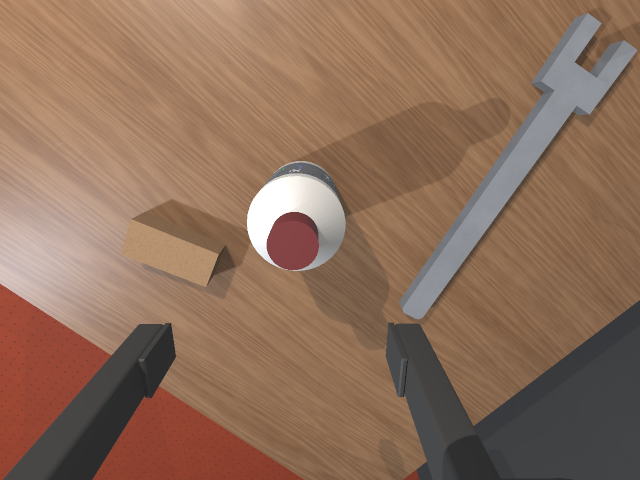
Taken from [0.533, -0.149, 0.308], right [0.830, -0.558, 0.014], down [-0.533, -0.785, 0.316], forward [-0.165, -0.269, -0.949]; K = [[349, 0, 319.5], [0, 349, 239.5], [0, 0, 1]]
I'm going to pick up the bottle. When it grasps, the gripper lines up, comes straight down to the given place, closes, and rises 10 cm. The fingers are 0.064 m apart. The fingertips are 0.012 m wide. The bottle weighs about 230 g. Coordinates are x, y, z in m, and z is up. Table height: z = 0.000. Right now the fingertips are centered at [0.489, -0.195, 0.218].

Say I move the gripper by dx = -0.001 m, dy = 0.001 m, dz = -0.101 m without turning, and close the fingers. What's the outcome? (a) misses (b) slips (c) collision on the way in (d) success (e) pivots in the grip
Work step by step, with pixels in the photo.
Open fingertips: [238, 236] and [350, 236]
Their height above the table: 0.117 m
Way in: clear.
The fingers overlap it by 0.016 m from their tips.
Width at the pads: 0.027 m
Once gripped, the pads press on it head-on.
Weight: about 230 g
Center of mass: [298, 211], 0.001 m horizontally from the middle of where it's gripped
The pads can hold that.
Answer: d

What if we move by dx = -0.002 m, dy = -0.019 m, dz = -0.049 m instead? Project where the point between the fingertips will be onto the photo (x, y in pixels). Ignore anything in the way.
[312, 308]

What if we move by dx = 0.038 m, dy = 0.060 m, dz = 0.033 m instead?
[227, 60]

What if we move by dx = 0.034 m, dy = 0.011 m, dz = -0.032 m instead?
[347, 222]

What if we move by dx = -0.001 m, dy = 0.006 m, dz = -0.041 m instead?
[279, 271]

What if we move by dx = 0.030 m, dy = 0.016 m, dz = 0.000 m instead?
[335, 246]

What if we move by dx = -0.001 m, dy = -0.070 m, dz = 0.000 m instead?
[394, 477]

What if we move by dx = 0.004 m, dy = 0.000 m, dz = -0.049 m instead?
[298, 269]

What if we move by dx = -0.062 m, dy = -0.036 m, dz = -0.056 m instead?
[234, 383]
